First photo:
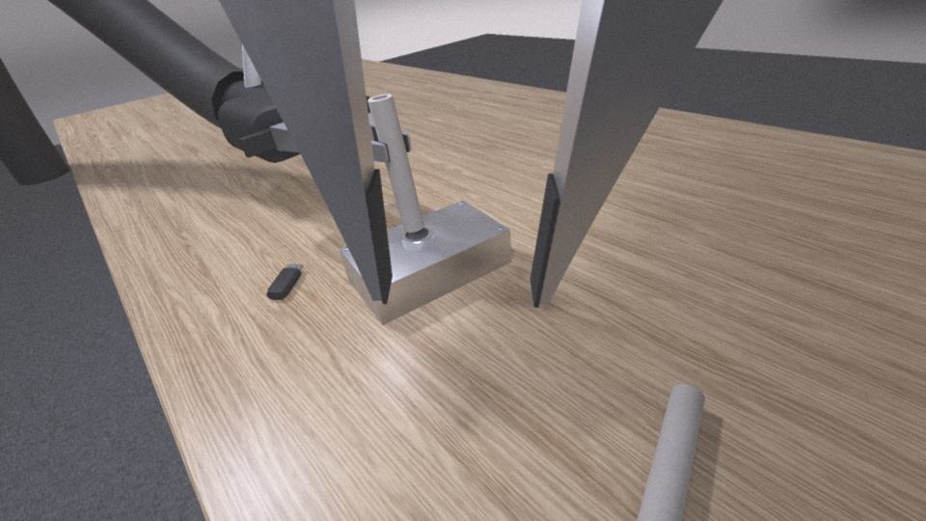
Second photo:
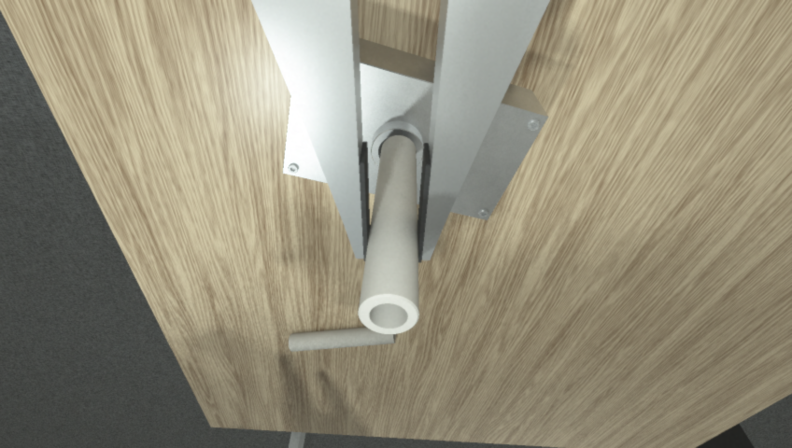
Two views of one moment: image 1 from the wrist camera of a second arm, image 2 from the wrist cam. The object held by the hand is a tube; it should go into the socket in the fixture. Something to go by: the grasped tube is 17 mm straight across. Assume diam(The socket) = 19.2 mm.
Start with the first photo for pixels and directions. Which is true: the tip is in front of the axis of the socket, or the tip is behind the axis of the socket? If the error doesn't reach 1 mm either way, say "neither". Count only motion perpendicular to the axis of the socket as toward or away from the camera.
Behind
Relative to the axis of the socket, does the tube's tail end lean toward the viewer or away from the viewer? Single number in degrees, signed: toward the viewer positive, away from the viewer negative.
-3
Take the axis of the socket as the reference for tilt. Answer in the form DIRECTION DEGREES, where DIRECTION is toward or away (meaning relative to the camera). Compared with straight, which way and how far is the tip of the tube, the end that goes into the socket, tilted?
toward 3
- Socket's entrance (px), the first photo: [417, 233]
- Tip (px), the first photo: [413, 226]
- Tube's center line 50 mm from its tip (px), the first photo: [398, 168]
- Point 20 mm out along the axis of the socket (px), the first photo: [413, 211]
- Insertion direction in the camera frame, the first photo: [0.09, 0.80, 0.59]
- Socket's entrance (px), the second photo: [397, 152]
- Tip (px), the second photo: [398, 151]
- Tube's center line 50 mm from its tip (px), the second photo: [395, 211]
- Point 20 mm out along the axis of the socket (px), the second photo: [396, 175]
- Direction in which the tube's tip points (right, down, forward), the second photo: [0.03, -0.60, 0.80]
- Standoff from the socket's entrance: 4.7 mm
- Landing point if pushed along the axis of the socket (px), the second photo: [398, 146]
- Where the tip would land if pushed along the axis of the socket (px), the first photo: [414, 231]
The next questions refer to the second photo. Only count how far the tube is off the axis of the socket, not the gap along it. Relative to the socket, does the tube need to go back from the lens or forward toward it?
Back from the lens, 3.3 mm.
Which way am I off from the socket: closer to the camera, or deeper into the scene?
Closer to the camera.
